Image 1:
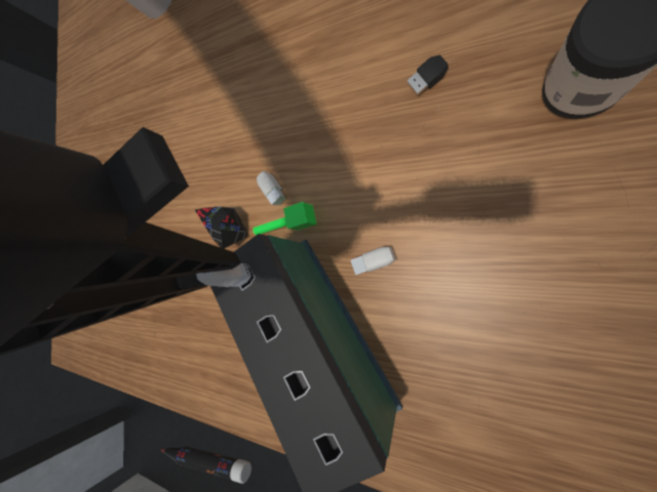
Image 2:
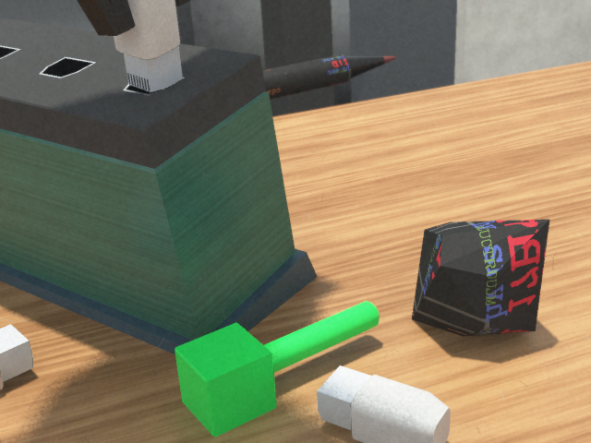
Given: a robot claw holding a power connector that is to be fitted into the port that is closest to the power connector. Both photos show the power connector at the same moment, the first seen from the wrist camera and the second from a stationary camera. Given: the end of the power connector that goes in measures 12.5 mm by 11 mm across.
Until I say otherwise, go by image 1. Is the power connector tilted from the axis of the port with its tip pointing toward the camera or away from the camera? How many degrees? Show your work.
If it were straight, the power connector would be seen about 35° from end-on
It's seen about 40° from end-on
Its tail end leans 40 - 35 = 5° away from the camera, so its tip points toward the camera
Final answer: Toward, 5°
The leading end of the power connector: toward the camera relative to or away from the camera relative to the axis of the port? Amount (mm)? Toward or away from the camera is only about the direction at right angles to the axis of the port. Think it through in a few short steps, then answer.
Image 1: tip at (242, 274), port at (244, 276)
Image 2: tip at (153, 81), port at (151, 83)
Let g be the gap along the axis, d the offset away from image 1's camera, and s the offset downward in image 1
s ≈ -1.3 mm
In image 1 it looks 1.0 mm out along the axis: 0.58 g + 0.82 d = 1.0
In image 2 it looks 0.4 mm out along the axis: 0.93 g + 0.07 d + 0.37 s = 0.4
Solving: g = 0.9 mm, d = 0.6 mm
Final answer: Away, 0.6 mm
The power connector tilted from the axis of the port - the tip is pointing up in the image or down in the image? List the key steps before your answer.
Tip at (242, 274)
20 mm back along its center line: (220, 271)
If it were straight, that would be at (222, 274)
The difference has a component of 3.1 px up in the image
At about 1.71 px/mm, that's 3.1 / 1.71 = 1.8 mm
Its tail end leans asin(1.8 / 20) = 5° that way, so its tip points down in the image
Final answer: Down
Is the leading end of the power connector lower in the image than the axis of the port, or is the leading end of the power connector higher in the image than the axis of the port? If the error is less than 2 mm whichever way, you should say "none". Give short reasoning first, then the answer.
Tip at (242, 274), port at (244, 276)
Gap along the axis ≈ 0.9 mm
Pushed straight in, it lands at (243, 274)
Its miss has a component of 2.0 px up in the image
Scale that way ≈ 1.53 px/mm
Offset = 2.0 / 1.53 = 1.3 mm
Final answer: none
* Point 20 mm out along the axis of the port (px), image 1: (224, 276)
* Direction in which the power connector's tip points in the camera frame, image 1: [0.38, 0.18, 0.91]
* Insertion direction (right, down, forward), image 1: [0.31, 0.09, 0.94]
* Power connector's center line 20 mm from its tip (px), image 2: (143, 14)
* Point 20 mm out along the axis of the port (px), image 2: (134, 16)
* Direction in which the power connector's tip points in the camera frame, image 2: [0.03, 0.81, 0.59]
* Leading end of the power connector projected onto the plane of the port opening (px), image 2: (154, 84)
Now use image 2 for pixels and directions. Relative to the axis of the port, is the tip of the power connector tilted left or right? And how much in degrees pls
Left, 5°
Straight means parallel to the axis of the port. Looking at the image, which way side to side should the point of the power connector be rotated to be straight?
Right
